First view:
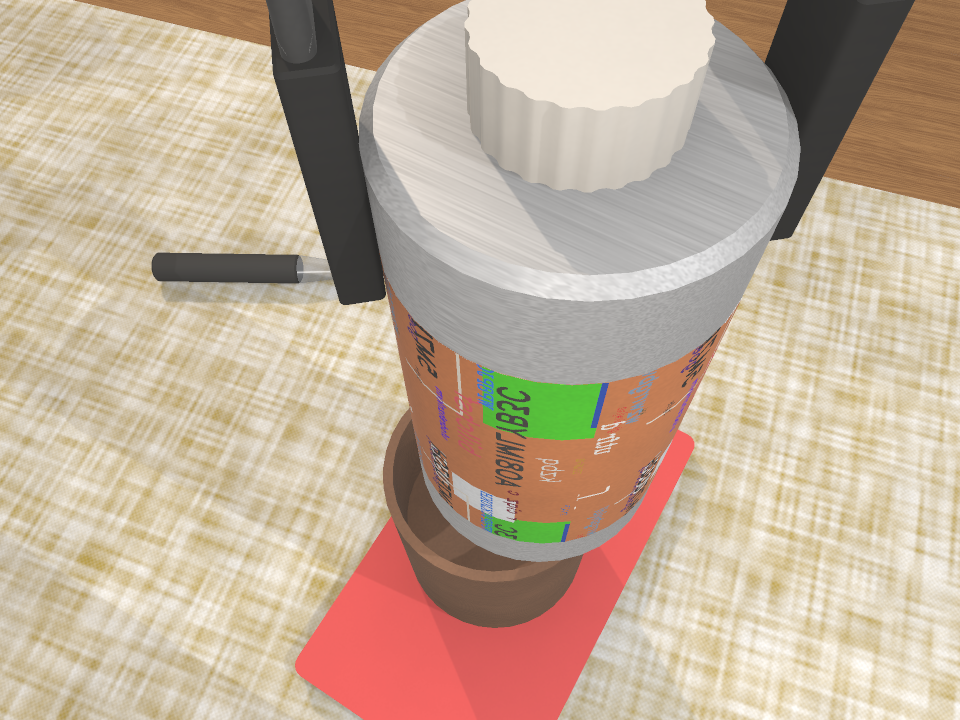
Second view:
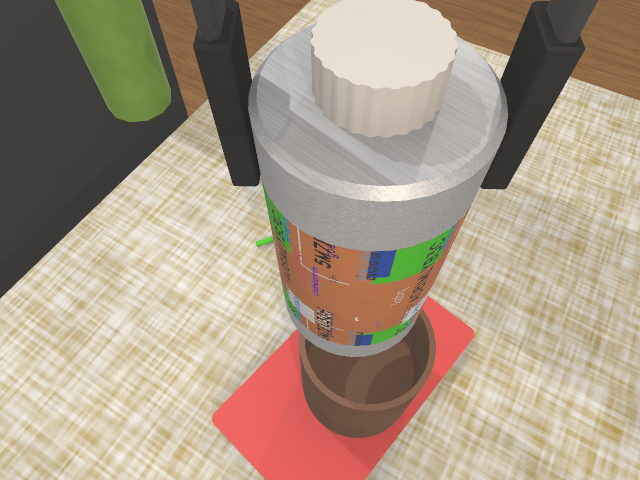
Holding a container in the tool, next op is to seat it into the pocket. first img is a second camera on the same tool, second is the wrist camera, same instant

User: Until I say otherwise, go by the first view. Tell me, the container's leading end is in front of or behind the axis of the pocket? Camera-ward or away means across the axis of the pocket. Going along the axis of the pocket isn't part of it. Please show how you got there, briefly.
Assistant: The first view: bottom at [535, 450], pocket at [493, 469]
The second view: bottom at [352, 291], pocket at [367, 339]
Let g be the gap along the axis, d the offset away from the first view's camera, and s the offset to the right in the first view
s ≈ 10.3 mm
In the first view it looks 4.3 mm out along the axis: 0.35 g + 0.94 d - 0.06 s = 4.3
In the second view it looks 16.6 mm out along the axis: 0.35 g - 0.94 d - 0.04 s = 16.6
Solving: g = 31.3 mm, d = -6.4 mm
=> In front
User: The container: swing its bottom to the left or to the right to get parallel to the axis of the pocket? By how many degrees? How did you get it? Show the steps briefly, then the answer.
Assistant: Bottom at [535, 450]
50 mm back along its center line: [549, 340]
If it were straight, that would be at [546, 348]
The difference has a component of 2.5 px to the right
At about 5.53 px/mm, that's 2.5 / 5.53 = 0.5 mm
Its upper end leans asin(0.5 / 50) = 1° that way, so its bottom points to the left
=> 1° right
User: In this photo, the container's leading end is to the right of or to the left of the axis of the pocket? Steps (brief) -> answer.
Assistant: Bottom at [535, 450], pocket at [493, 469]
Gap along the axis ≈ 31.5 mm
Pushed straight in, it lands at [530, 493]
Its miss has a component of 37.7 px to the right
Scale that way ≈ 3.65 px/mm
Offset = 37.7 / 3.65 = 10.3 mm
=> Right
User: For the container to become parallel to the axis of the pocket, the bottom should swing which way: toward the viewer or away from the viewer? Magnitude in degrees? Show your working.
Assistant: Bottom at [535, 450]
50 mm back along its center line: [549, 340]
If it were straight, that would be at [546, 348]
The difference has a component of 7.9 px away from the viewer
At about 4.81 px/mm, that's 7.9 / 4.81 = 1.6 mm
Its upper end leans asin(1.6 / 50) = 2° that way, so its bottom points toward the viewer
=> 2° away
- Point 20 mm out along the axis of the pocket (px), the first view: [493, 441]
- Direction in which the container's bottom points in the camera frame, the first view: [0.01, 0.50, 0.87]
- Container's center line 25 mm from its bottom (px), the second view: [355, 263]
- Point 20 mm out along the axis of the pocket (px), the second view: [371, 322]
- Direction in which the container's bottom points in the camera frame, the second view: [0.01, 0.50, 0.87]
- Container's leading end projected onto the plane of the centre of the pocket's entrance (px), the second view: [347, 321]
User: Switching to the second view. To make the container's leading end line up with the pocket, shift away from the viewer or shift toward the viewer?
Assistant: Toward
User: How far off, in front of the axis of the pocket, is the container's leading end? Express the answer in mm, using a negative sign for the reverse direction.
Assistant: -6.6
